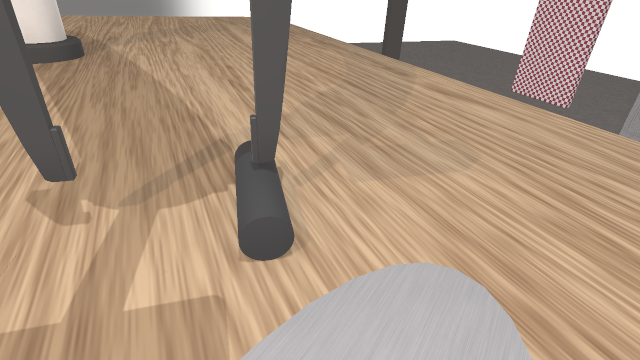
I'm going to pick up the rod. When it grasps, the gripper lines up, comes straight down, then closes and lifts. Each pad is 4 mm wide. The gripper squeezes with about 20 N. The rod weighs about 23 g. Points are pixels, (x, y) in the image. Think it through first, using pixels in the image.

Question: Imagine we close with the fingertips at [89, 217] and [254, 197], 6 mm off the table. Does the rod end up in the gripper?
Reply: Way in: a finger hits the rod at [257, 167].
Answer: No.
